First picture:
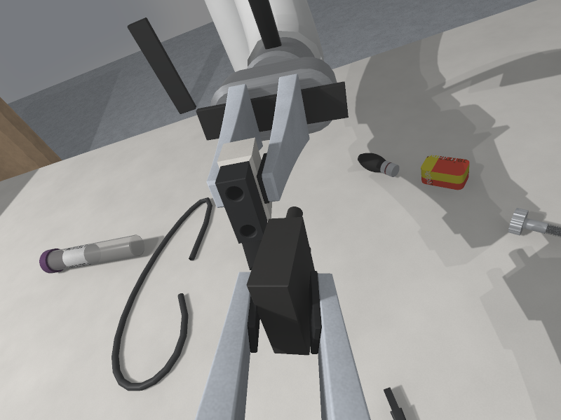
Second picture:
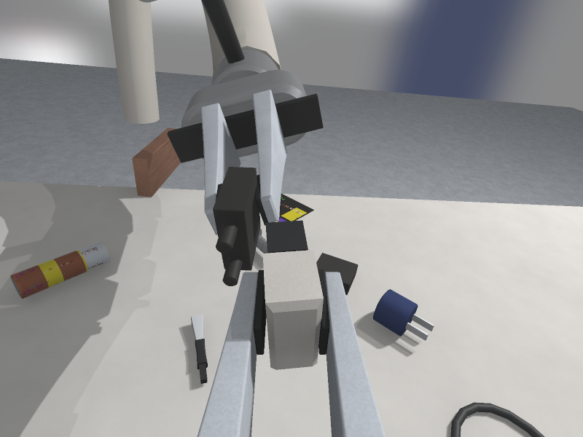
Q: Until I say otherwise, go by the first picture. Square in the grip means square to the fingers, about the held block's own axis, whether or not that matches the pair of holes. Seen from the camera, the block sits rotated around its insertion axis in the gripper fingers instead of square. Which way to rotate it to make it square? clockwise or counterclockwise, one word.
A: clockwise
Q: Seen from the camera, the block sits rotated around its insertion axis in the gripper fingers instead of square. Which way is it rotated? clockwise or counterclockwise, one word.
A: counterclockwise
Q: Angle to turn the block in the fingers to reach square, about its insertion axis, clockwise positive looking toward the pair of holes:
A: +13°
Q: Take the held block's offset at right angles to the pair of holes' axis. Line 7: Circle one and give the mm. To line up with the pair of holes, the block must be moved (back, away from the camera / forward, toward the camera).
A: Forward, toward the camera, 3.5 mm
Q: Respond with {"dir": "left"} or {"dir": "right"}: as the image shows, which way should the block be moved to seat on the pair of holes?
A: {"dir": "left"}
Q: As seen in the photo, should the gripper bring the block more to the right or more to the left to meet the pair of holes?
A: It should bring it more to the left.
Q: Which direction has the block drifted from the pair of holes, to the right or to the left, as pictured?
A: It has drifted to the right.
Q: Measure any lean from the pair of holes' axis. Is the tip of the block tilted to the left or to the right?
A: The tip is tilted to the right.
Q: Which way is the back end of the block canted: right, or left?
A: It's canted left.
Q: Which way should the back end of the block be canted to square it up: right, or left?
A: It should be canted right.
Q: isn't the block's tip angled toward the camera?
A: yes
